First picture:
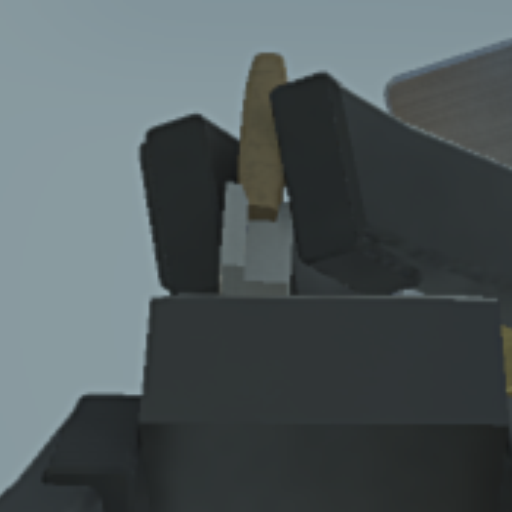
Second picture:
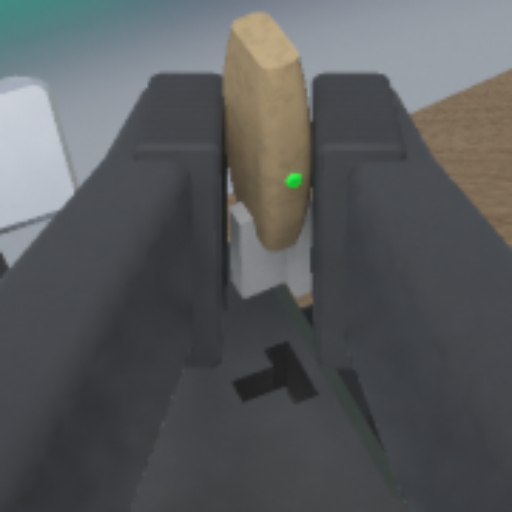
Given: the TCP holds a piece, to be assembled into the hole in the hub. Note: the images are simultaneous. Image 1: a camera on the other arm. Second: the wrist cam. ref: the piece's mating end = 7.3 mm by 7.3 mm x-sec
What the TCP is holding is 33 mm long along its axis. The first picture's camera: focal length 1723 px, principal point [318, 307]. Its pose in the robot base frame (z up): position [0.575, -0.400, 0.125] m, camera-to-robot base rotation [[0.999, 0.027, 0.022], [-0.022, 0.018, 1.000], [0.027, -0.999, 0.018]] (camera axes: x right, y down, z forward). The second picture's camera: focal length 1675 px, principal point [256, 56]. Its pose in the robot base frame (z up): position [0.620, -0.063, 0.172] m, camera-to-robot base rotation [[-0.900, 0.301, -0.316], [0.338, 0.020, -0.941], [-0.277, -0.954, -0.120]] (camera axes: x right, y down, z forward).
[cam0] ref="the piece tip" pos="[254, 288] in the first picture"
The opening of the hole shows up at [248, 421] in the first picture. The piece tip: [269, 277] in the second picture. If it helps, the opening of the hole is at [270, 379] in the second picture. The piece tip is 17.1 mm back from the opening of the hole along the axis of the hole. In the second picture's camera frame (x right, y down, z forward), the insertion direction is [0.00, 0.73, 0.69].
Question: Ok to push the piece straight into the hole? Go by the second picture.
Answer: No. Twist the piece 3° clockwise, as seen from its rear end. Then slide it straight in.
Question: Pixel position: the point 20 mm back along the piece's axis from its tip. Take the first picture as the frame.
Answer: [263, 152]
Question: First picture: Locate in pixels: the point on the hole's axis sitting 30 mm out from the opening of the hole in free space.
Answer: [257, 199]
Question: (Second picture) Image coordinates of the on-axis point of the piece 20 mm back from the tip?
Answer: [267, 140]
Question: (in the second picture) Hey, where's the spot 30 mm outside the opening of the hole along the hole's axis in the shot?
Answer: [271, 191]
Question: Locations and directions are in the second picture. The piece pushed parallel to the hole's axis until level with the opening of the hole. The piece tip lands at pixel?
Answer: [269, 379]
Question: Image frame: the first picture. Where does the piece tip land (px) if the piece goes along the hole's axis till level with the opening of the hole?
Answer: [249, 420]
